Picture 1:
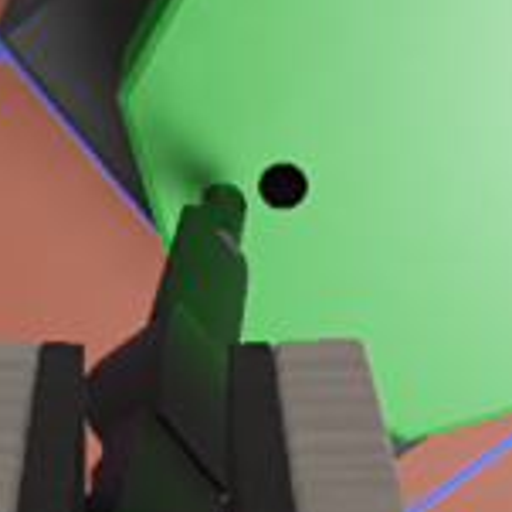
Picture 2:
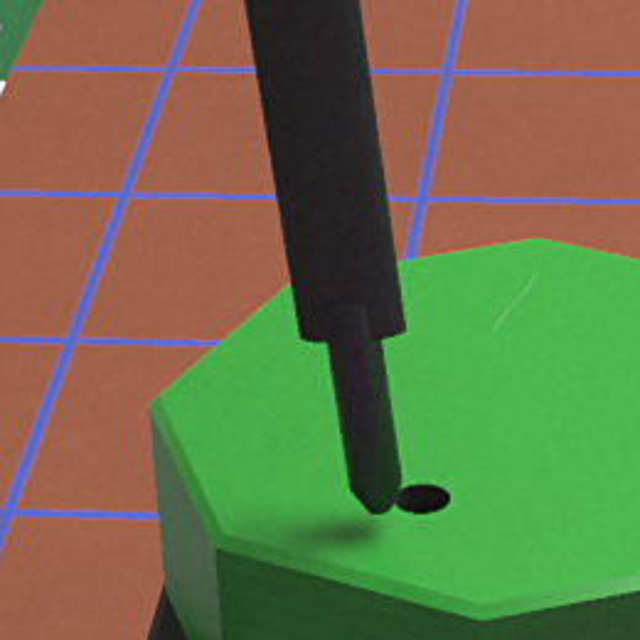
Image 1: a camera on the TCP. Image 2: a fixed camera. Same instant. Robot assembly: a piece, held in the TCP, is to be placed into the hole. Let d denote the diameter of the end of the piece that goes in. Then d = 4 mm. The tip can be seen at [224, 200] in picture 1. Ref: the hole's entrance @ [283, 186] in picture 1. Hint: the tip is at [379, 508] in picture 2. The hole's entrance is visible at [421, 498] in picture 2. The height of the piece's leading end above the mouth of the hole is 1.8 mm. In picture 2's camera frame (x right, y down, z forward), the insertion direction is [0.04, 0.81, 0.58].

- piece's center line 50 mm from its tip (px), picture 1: [181, 398]
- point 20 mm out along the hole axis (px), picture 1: [293, 265]
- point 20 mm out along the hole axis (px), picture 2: [413, 258]
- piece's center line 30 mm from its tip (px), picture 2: [322, 132]
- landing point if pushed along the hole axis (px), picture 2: [380, 528]
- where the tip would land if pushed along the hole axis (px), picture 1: [224, 193]

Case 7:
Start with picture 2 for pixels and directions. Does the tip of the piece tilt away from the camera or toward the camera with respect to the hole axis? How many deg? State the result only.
toward, 0.6°

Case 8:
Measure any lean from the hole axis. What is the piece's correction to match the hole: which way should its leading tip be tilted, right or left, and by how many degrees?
Left, 5.4 degrees

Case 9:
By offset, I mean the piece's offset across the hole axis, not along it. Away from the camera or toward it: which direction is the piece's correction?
Away from the camera.

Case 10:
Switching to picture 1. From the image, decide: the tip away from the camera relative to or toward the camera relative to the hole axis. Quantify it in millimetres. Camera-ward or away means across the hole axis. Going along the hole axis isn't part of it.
0 mm

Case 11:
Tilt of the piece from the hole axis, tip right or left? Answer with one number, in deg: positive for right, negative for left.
3.1
